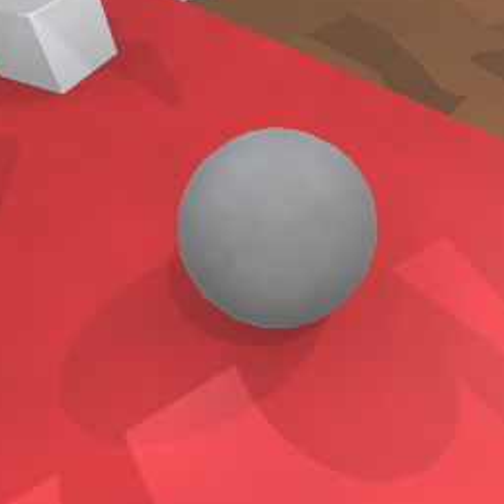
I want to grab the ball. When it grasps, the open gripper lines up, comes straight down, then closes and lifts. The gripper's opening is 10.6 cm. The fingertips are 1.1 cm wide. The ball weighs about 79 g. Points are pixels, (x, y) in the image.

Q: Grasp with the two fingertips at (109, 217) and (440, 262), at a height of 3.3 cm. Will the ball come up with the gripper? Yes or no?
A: Yes
